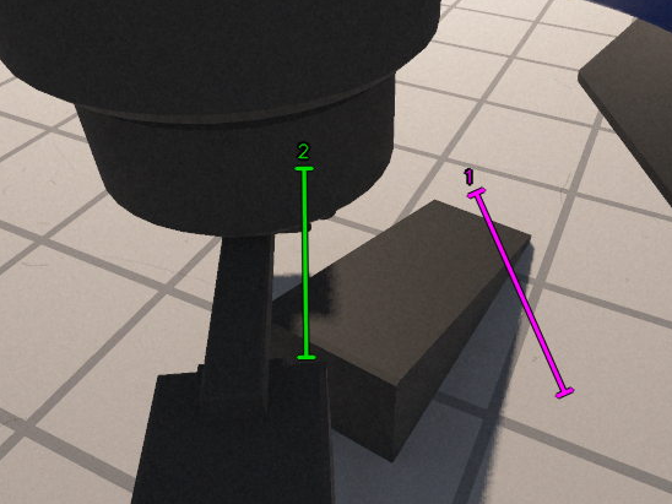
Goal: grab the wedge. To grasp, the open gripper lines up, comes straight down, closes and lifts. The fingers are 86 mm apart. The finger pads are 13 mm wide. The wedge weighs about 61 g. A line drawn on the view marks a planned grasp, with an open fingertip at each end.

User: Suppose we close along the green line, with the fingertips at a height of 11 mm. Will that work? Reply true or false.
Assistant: false
